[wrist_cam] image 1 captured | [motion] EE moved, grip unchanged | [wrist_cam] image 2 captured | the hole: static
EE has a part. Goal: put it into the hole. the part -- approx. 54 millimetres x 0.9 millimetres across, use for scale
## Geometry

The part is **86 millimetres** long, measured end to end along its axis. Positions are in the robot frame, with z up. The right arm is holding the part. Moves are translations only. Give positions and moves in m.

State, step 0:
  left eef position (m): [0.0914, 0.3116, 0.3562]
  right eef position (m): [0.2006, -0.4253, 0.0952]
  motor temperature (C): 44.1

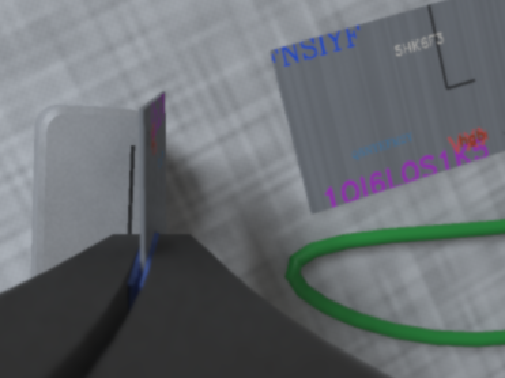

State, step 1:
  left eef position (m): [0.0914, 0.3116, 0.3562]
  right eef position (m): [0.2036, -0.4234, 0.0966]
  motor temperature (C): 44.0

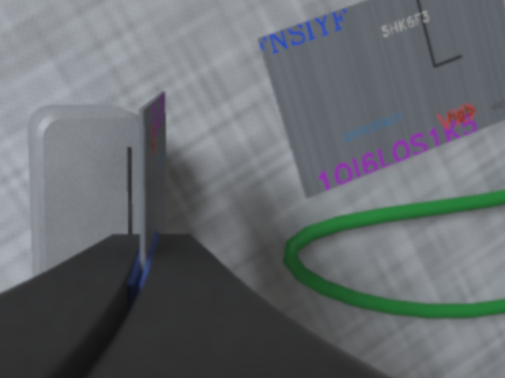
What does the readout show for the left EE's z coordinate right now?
0.3562 m

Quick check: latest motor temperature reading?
44.0 C

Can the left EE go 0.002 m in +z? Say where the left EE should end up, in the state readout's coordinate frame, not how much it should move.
[0.0914, 0.3116, 0.3582]
